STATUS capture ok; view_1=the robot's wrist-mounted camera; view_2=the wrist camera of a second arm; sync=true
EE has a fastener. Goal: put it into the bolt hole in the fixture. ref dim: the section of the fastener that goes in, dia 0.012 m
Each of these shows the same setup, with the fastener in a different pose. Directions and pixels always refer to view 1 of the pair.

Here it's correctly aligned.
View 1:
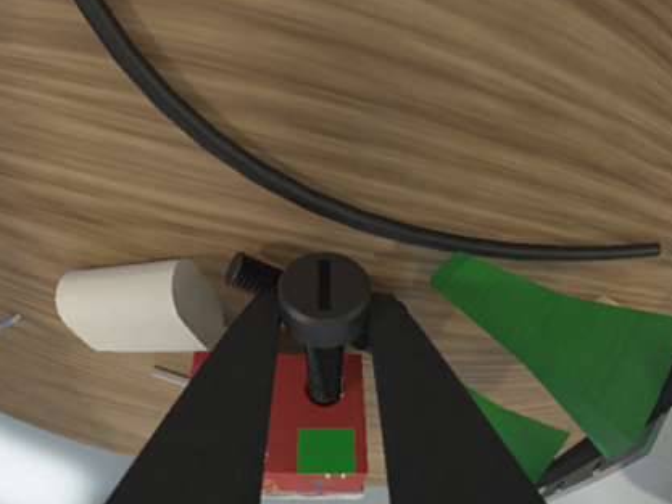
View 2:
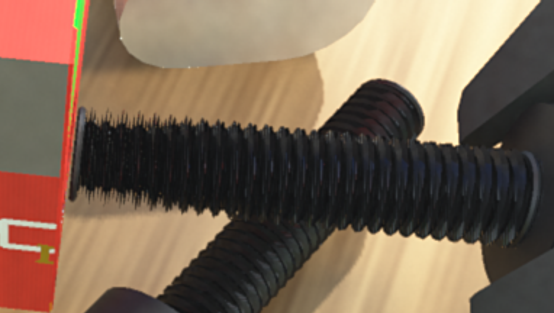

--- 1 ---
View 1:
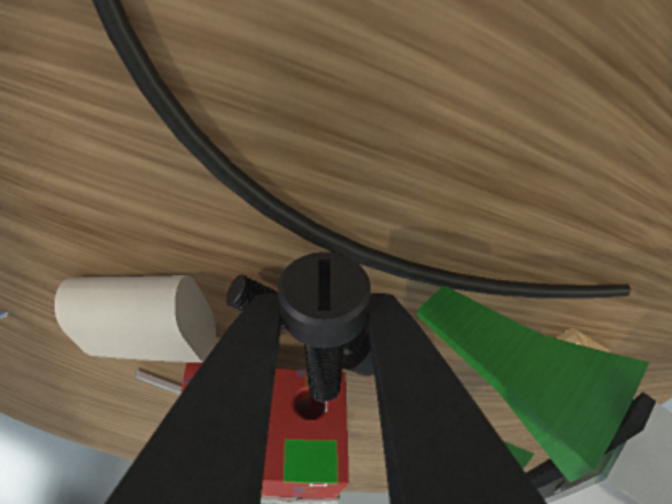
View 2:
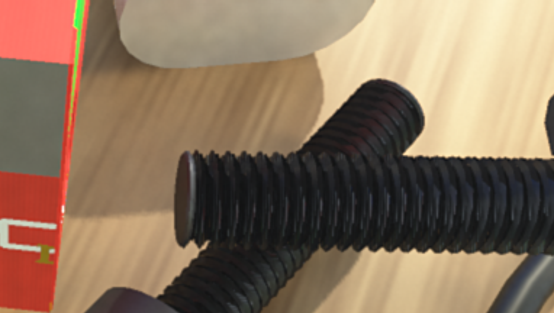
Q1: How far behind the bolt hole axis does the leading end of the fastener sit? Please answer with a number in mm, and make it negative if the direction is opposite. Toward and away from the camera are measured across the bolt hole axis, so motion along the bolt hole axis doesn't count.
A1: 1.7
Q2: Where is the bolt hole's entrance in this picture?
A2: [310, 403]
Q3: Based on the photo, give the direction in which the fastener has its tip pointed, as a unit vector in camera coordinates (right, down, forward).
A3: [0.01, 0.79, 0.61]
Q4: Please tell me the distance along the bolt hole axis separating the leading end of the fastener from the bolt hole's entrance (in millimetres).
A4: 13.9 mm

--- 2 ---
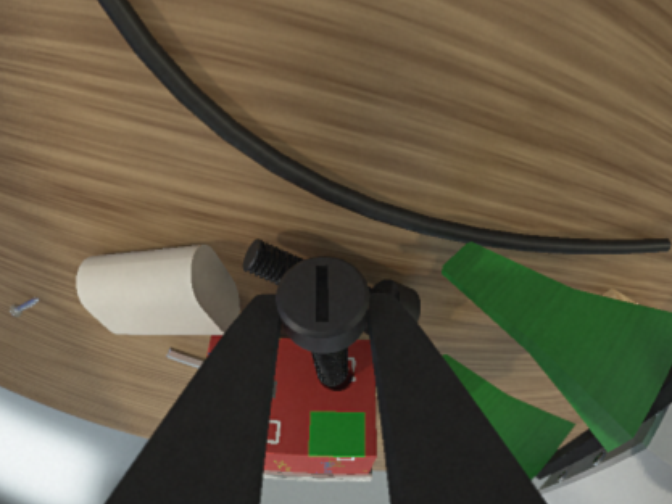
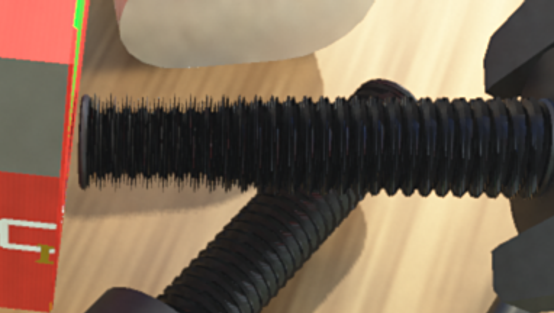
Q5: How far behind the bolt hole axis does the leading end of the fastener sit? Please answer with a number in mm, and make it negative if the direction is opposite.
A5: 0.0
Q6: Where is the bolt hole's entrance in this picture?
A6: [337, 373]
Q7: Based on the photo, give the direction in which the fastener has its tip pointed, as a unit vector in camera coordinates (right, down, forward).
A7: [0.06, 0.70, 0.71]
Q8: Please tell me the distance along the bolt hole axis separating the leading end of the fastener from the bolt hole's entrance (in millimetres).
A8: 1.2 mm

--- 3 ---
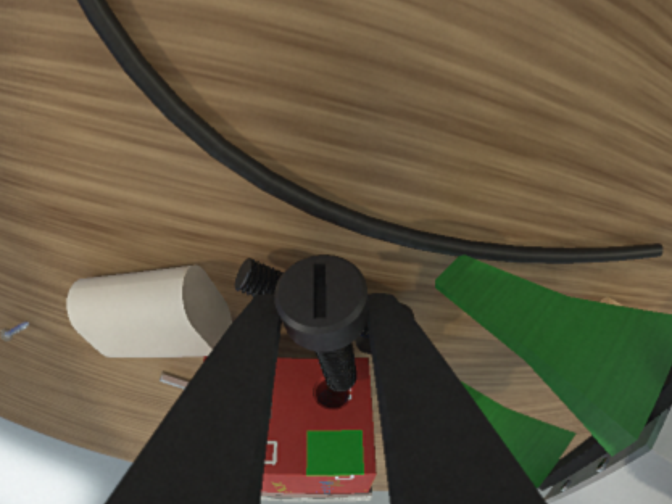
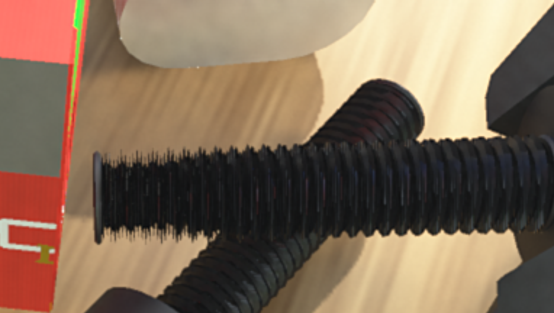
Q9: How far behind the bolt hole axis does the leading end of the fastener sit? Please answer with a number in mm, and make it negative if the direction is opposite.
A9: 4.4
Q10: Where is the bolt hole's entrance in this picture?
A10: [332, 391]
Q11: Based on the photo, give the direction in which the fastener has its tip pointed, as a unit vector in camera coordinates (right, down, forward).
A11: [0.12, 0.73, 0.67]
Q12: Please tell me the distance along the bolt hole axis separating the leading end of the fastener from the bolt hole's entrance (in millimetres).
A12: 3.6 mm
